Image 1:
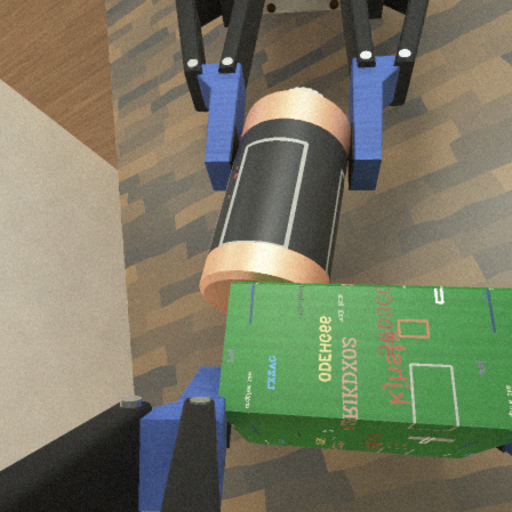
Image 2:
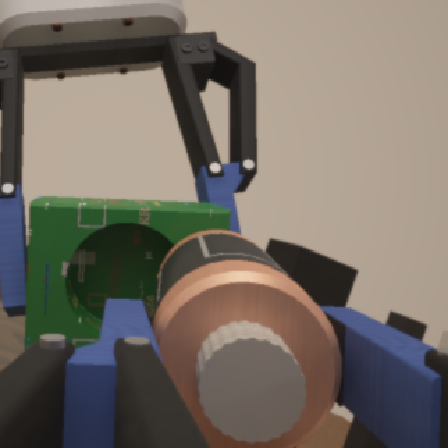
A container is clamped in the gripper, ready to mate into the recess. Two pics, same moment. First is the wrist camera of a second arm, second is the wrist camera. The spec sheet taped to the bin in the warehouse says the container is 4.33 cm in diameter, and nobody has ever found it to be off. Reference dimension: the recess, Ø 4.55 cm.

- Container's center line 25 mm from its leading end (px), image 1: (273, 242)
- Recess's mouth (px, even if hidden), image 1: (359, 320)
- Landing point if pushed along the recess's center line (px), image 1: (259, 316)
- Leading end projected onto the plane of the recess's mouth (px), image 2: (214, 285)
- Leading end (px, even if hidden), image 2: (216, 287)
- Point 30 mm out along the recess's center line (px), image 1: (357, 240)
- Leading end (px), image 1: (260, 305)
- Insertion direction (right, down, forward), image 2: [-0.01, -0.03, 1.00]

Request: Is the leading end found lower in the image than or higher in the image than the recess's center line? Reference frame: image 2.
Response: Lower

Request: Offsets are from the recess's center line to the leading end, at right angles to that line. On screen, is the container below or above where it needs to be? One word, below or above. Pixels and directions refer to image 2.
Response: below

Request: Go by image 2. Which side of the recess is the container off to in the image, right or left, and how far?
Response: Right, 32.7 mm

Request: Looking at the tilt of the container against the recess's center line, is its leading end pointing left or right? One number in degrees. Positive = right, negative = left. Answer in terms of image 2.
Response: 7.3

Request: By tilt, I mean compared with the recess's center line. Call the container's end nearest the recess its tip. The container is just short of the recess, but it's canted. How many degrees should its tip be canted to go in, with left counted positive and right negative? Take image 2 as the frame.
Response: +7.3°
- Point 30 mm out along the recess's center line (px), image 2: (130, 304)
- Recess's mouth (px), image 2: (126, 283)
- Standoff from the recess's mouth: 3.9 mm
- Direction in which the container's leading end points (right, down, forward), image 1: [-0.21, 0.88, -0.42]

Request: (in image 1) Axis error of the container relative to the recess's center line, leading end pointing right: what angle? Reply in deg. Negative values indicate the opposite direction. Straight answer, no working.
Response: -7.3

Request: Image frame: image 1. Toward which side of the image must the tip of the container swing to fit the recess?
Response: Right
